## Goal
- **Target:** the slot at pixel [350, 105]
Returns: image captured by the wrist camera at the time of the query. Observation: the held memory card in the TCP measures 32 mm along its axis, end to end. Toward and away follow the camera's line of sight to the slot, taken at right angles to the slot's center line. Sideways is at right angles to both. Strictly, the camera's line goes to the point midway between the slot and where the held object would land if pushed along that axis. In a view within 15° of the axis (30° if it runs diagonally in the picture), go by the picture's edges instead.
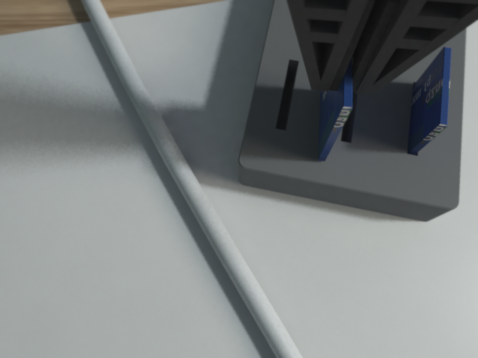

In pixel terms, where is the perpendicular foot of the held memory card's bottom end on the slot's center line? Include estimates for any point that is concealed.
(351, 105)
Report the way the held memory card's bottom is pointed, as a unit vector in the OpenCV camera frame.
[0.01, 0.33, 0.94]
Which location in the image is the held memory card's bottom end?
(322, 124)
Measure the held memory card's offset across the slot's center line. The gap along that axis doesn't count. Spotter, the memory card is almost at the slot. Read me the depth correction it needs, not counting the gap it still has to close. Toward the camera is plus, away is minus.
-10.4 mm
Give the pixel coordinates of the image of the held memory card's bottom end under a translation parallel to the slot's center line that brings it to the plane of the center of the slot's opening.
(322, 125)
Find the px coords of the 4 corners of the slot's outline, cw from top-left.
(350, 70), (360, 72), (351, 143), (340, 141)
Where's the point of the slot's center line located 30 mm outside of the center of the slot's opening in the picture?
(384, 46)
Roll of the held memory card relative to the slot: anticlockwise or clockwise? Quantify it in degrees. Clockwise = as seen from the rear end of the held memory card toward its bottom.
6 degrees anticlockwise
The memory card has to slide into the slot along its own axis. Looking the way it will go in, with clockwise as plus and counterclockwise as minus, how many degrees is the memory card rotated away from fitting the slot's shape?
-6°
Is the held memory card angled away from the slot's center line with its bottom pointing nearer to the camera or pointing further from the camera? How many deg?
1 degree nearer
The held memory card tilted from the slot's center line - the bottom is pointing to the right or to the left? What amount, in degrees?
1 degree right
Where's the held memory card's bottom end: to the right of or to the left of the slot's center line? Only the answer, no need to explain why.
left
